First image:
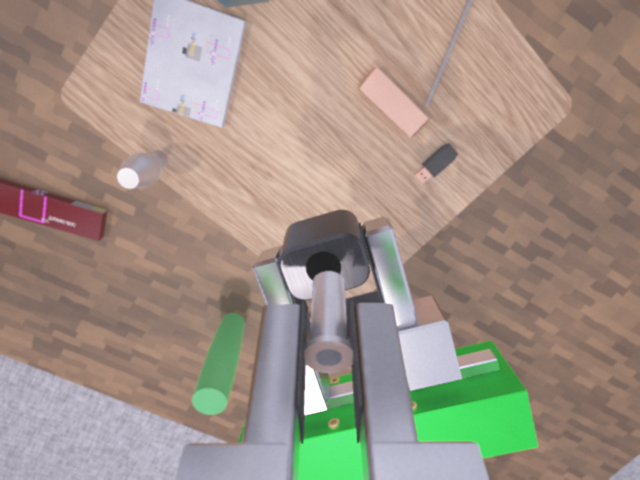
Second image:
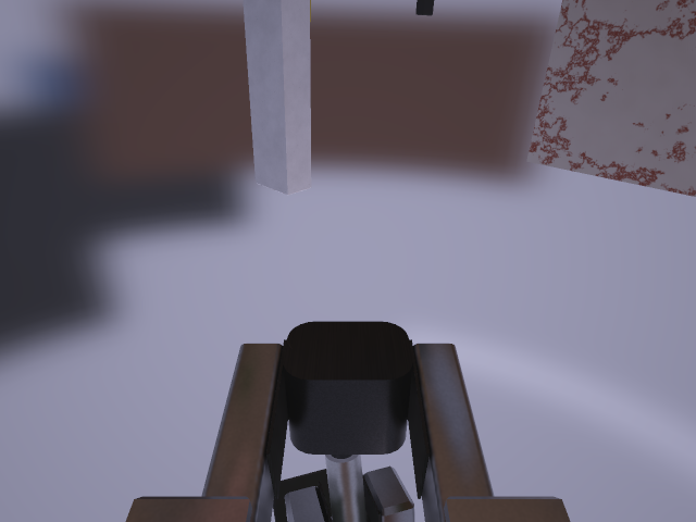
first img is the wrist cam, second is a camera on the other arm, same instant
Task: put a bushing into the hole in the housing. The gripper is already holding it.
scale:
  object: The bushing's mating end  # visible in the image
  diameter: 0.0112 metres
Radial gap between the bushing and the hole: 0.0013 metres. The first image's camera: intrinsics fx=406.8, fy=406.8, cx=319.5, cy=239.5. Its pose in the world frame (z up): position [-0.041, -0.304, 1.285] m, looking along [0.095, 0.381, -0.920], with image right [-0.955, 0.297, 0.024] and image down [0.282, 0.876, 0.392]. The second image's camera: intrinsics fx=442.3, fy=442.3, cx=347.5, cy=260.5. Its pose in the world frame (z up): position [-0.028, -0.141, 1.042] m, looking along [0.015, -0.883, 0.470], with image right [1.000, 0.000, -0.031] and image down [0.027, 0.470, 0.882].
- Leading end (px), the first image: x=328, y=283
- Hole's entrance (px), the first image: x=323, y=268
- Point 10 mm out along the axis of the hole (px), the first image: x=323, y=280
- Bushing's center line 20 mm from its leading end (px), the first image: x=328, y=328
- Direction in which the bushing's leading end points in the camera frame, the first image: [0.02, -0.61, 0.79]
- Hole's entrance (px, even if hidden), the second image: x=348, y=421
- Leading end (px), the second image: x=342, y=450
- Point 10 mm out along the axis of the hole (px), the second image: x=348, y=443
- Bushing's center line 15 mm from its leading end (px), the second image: x=346, y=490
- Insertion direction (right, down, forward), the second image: [0.00, -0.88, -0.48]
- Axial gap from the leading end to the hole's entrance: 13.3 mm
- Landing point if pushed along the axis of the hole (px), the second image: x=342, y=420
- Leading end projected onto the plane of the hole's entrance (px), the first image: x=328, y=266
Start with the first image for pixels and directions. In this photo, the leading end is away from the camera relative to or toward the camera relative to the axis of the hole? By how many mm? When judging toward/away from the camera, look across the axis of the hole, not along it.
0.7 mm toward
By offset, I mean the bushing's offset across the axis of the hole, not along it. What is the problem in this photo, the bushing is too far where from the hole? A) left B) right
B
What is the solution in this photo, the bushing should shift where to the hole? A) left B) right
A
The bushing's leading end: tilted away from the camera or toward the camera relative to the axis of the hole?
Toward
